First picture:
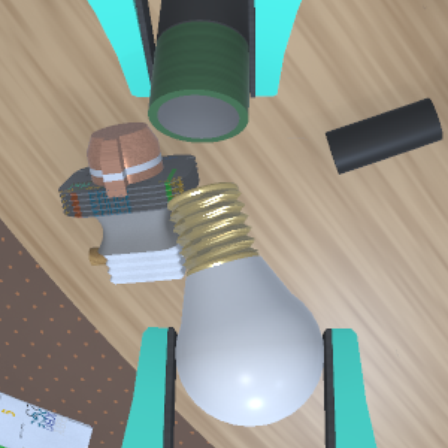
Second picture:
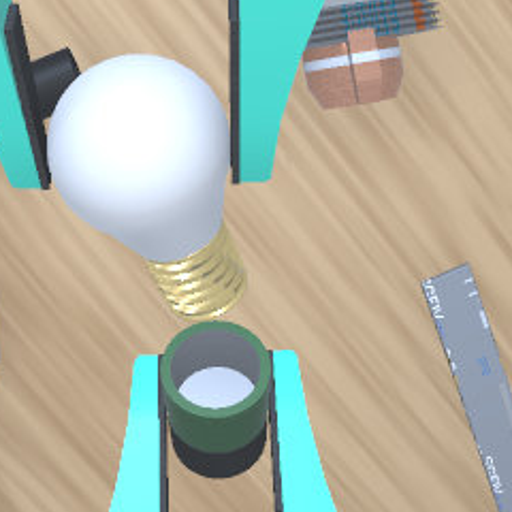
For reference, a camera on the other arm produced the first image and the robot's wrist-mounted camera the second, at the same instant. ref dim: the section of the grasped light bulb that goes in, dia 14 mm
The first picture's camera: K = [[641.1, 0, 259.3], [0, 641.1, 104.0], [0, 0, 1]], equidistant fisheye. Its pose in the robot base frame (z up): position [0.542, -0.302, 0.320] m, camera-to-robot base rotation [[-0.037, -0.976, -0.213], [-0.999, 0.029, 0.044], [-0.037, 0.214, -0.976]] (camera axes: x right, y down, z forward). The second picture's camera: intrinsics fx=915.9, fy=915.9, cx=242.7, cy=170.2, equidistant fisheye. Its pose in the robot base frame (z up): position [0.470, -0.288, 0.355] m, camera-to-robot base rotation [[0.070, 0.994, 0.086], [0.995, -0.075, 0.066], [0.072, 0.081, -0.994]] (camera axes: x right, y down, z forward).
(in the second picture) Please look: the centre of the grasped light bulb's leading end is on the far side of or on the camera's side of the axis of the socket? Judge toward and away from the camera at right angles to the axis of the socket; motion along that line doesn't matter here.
far side

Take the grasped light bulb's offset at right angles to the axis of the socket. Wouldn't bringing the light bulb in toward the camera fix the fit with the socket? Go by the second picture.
Yes

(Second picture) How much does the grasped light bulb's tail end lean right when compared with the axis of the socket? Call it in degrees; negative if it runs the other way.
-17

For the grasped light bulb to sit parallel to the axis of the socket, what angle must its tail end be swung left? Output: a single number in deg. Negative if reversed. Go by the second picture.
-17

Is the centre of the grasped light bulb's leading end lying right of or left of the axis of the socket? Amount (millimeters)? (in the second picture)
0 mm

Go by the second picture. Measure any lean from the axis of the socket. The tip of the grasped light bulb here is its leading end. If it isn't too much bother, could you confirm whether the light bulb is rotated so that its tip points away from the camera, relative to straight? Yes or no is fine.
No
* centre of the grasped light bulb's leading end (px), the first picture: [202, 194]
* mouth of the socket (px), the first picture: [198, 117]
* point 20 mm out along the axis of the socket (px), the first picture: [192, 220]
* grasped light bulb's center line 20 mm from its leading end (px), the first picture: [233, 300]
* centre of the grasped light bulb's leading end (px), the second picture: [208, 290]
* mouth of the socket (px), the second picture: [215, 367]
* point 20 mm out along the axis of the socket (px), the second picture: [212, 304]
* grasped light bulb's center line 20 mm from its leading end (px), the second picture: [164, 199]
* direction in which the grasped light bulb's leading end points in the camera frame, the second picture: [0.30, 0.75, 0.59]
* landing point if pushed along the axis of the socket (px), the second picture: [210, 326]
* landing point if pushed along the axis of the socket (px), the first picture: [204, 139]

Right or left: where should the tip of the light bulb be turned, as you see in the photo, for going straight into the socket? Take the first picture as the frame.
right

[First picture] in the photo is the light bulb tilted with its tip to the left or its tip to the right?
left
